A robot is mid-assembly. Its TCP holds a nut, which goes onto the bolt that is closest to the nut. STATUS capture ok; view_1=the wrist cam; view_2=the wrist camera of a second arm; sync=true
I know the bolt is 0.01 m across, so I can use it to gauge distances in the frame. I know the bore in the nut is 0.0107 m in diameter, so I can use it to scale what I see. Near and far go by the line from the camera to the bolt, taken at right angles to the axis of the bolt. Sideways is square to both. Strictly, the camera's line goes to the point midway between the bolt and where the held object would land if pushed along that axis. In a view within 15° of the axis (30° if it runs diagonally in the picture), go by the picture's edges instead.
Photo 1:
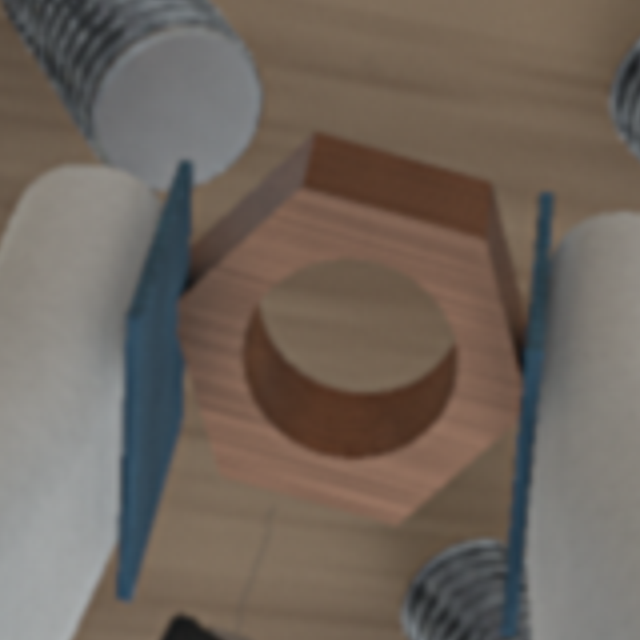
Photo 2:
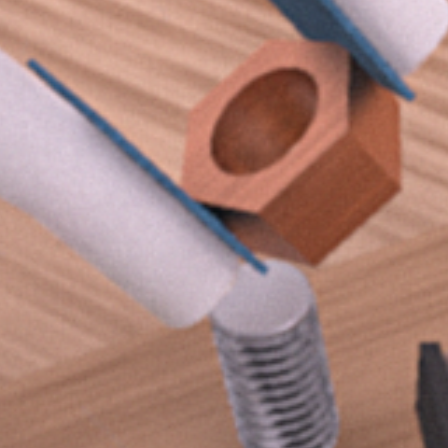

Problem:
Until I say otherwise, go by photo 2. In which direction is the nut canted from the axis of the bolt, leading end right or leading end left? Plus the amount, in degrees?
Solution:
26° right

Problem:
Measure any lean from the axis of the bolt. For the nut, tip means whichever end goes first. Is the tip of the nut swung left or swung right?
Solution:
It's swung right.

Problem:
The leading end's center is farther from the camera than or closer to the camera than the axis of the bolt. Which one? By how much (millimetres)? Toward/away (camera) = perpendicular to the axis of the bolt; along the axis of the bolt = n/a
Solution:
1.3 mm closer

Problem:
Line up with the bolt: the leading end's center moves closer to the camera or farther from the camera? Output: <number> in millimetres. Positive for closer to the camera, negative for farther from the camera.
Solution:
-1.3

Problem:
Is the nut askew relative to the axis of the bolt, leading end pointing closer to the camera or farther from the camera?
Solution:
Farther
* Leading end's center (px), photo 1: (362, 296)
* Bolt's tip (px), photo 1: (179, 113)
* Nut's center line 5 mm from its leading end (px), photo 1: (355, 333)
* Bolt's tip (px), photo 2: (259, 295)
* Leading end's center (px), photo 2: (320, 177)
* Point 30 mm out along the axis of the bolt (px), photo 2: (197, 20)
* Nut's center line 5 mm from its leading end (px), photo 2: (287, 144)
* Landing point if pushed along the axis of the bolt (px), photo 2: (340, 290)
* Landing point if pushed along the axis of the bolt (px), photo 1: (277, 178)
